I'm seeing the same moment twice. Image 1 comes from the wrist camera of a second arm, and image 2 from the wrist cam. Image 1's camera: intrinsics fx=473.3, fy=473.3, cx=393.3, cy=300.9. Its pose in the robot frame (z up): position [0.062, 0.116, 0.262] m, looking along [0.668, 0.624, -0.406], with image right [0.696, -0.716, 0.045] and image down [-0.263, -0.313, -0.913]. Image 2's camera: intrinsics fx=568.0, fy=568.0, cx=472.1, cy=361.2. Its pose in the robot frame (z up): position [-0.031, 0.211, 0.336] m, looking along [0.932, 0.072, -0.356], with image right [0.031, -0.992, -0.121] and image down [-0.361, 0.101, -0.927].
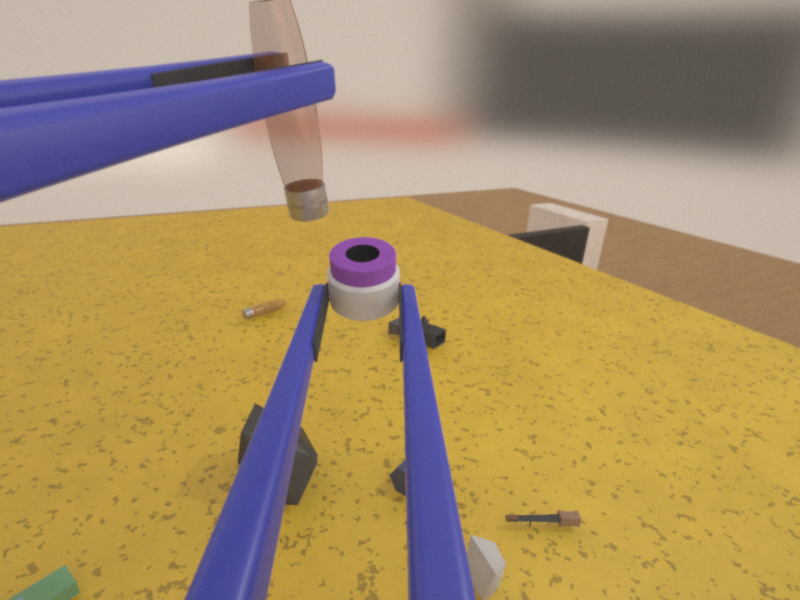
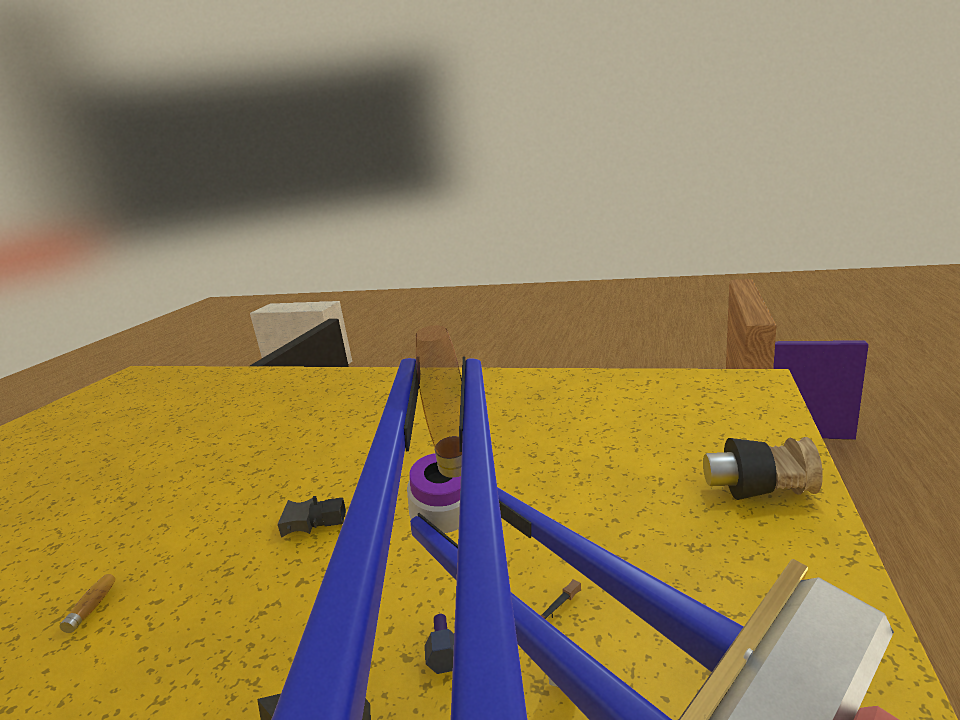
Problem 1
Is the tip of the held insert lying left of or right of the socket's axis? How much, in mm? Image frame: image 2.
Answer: right, 6.3 mm
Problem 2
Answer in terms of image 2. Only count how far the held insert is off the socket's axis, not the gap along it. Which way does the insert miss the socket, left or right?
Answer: right
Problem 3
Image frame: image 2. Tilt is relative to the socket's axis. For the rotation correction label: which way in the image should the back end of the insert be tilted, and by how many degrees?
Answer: Right, 7°
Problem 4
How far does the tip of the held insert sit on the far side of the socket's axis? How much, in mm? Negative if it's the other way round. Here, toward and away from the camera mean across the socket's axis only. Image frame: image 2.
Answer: -29.3
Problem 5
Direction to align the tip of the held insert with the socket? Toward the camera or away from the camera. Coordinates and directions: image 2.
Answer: away
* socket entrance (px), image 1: [362, 253]
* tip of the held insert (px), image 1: [309, 214]
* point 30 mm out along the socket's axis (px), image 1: [359, 181]
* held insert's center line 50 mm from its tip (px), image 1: [275, 31]
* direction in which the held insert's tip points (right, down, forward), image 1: [0.08, 0.84, 0.53]
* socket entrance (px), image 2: [439, 472]
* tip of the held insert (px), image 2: [454, 466]
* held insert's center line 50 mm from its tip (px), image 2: [434, 351]
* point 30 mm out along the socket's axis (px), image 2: [437, 418]
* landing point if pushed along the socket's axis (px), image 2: [456, 523]
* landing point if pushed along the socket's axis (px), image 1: [318, 292]
